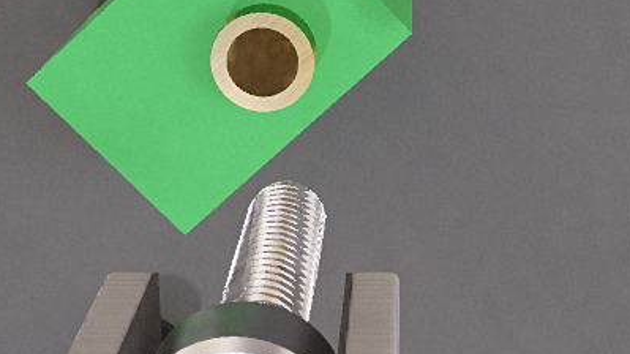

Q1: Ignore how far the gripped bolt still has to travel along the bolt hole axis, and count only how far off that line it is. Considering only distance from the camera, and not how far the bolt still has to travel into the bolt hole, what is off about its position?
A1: It is too far from the camera

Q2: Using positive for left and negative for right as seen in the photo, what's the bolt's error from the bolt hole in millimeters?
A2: -11.0 mm
